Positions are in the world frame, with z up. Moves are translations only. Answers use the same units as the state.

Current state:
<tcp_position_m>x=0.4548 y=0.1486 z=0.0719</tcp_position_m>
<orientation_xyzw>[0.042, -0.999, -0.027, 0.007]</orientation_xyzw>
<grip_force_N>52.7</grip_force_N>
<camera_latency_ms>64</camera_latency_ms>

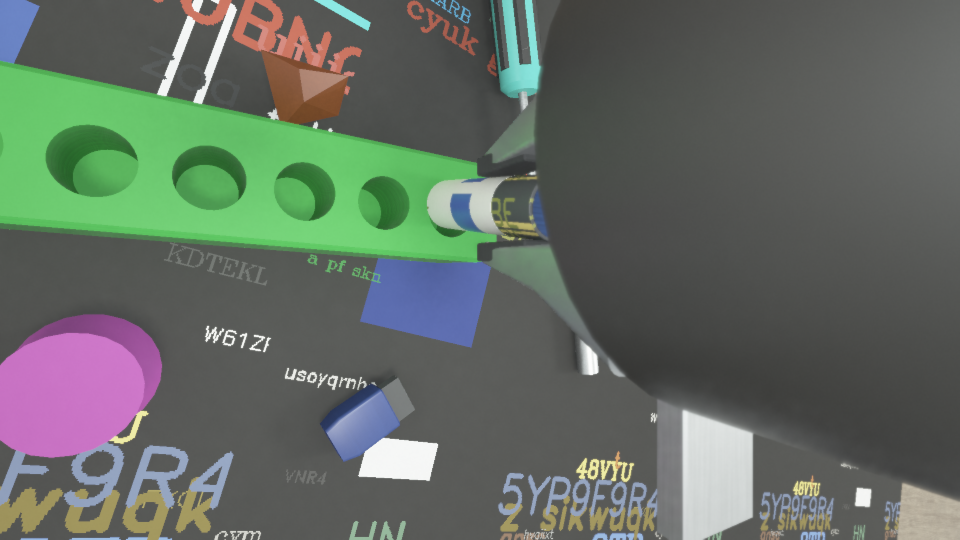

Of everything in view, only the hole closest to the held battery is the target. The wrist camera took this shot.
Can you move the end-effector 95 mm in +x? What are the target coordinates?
x=0.5498 y=0.1486 z=0.0719
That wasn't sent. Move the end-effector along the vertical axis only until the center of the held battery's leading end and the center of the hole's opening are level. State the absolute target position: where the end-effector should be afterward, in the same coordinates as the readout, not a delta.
x=0.4548 y=0.1486 z=0.0707
